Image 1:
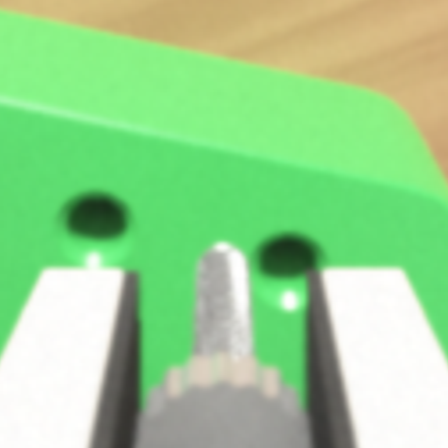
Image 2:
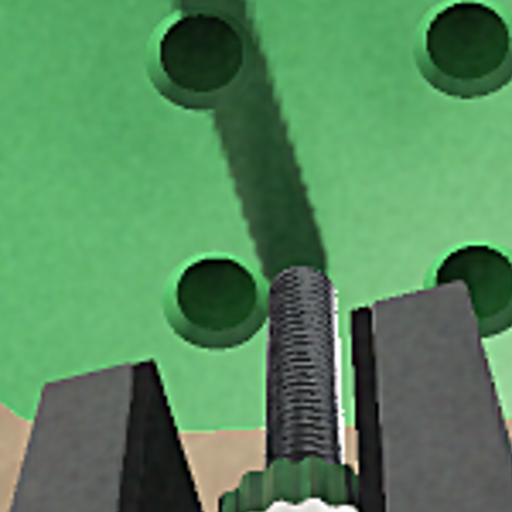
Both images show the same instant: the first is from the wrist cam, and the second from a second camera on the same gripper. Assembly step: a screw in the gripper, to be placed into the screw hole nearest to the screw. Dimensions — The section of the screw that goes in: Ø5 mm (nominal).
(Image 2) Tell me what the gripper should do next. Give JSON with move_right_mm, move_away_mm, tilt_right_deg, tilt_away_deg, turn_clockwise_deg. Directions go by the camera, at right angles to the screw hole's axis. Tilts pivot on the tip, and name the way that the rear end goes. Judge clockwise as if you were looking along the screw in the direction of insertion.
{"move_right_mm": -6.1, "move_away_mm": 1.2, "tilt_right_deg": 0, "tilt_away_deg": 0, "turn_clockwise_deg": 0}
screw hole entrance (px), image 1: [288, 269]
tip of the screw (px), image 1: [223, 268]
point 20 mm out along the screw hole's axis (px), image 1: [302, 373]
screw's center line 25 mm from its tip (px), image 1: [223, 406]
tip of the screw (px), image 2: [302, 295]
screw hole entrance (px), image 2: [216, 300]
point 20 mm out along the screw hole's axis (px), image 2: [206, 469]
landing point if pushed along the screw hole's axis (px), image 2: [301, 287]
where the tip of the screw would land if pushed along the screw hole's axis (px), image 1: [223, 263]
